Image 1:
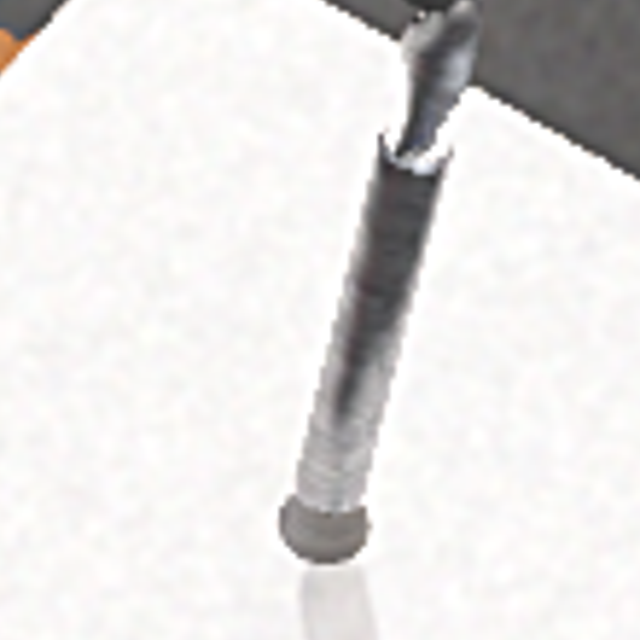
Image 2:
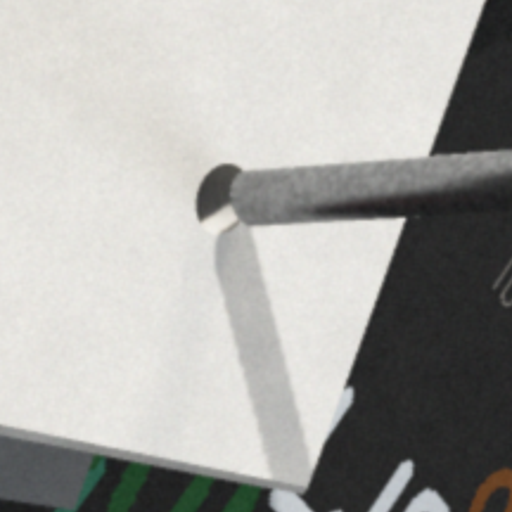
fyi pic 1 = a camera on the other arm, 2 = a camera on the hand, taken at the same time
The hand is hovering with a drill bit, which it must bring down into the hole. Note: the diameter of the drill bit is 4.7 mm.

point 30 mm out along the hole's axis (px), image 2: [504, 294]
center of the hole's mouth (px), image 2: [223, 198]
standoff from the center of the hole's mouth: 2.7 mm
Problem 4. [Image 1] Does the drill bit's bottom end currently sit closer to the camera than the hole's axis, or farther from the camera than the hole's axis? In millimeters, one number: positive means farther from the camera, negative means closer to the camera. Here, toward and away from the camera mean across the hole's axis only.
+0.7
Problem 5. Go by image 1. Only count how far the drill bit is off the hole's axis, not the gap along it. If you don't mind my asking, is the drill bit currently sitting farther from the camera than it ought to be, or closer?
farther
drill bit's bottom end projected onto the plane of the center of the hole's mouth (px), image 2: [222, 190]
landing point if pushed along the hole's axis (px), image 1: [324, 515]
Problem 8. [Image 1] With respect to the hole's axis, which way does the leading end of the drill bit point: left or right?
left
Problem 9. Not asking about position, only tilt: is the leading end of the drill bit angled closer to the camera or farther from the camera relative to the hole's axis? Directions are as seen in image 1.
closer
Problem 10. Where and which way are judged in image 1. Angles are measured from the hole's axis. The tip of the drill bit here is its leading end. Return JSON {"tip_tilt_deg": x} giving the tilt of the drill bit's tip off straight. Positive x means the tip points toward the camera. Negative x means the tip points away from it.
{"tip_tilt_deg": 16}
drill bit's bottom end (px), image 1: [327, 493]
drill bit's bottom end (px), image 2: [246, 198]
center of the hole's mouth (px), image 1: [324, 524]
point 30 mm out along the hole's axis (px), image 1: [354, 266]
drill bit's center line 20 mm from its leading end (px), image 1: [386, 261]
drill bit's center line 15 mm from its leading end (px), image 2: [390, 189]
